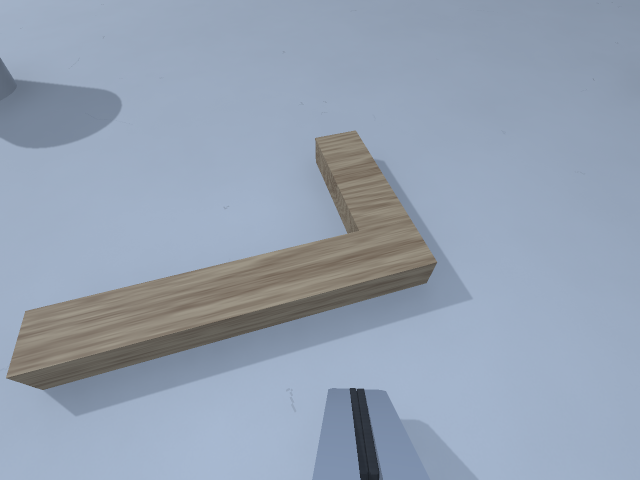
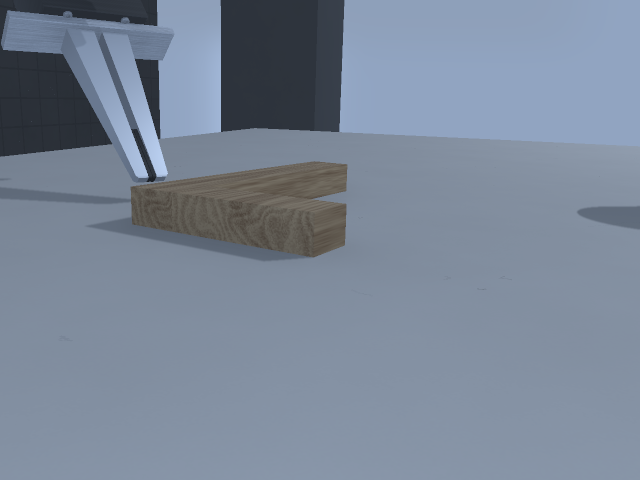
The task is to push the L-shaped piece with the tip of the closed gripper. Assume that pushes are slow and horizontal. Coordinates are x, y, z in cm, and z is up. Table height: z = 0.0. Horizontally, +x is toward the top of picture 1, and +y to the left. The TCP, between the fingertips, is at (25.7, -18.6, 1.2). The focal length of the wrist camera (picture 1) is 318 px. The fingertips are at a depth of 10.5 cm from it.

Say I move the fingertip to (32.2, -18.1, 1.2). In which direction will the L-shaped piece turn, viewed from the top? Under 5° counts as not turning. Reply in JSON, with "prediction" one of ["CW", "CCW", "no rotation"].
{"prediction": "CCW"}

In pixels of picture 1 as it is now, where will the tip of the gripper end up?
(335, 239)

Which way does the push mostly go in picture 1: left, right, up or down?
up

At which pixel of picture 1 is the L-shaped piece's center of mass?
(285, 255)

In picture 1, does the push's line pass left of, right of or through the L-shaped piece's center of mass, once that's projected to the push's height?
Right of it

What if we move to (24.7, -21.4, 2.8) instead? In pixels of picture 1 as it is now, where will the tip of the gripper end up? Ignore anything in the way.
(468, 423)
